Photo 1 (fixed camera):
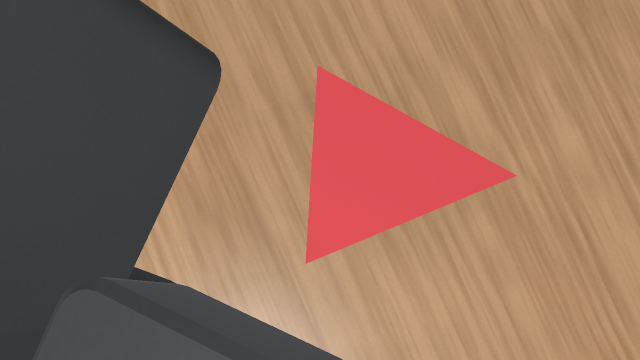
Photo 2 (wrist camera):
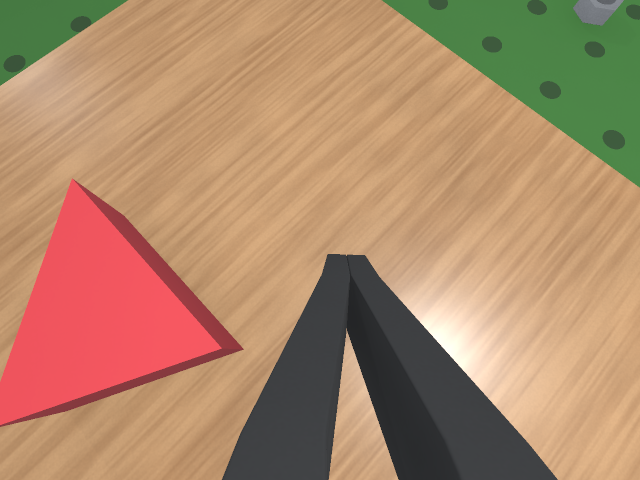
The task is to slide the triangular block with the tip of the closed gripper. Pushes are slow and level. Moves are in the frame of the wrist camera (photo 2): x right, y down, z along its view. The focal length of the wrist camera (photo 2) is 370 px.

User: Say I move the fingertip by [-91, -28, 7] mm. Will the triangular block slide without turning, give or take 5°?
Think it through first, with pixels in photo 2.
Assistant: The push goes from [345, 280] to [104, 204].
In photo 2, it goes mostly left.
The center of mass is at [123, 316]. Projected to the push's height, it's at [138, 318].
The push's line passes above the center of mass.
Pushing left, above the center of mass, turns it counterclockwise.
Answer: No

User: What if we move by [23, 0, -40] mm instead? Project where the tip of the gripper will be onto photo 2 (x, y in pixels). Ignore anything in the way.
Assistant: [448, 297]
